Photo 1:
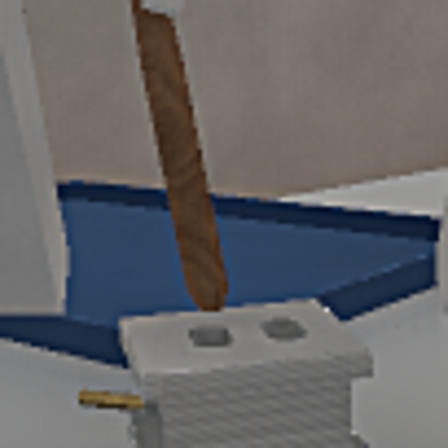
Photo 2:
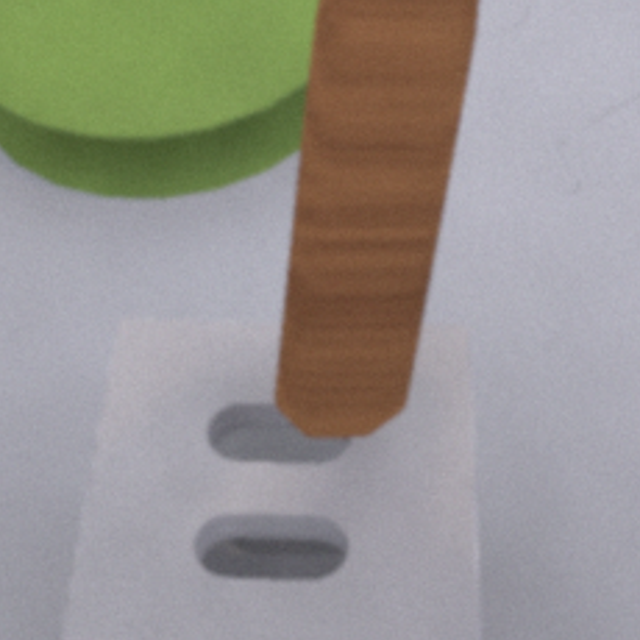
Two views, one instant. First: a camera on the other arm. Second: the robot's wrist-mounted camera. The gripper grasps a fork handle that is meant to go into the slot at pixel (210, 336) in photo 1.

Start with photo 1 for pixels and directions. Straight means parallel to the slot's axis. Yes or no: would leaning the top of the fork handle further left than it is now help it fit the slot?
no
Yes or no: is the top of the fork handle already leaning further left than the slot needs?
yes
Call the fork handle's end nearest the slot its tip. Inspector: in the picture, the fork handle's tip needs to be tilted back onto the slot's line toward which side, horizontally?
Left
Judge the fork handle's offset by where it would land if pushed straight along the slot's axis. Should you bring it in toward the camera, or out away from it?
In toward the camera
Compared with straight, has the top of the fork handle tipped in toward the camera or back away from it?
It has tipped 6 degrees back away from the camera.
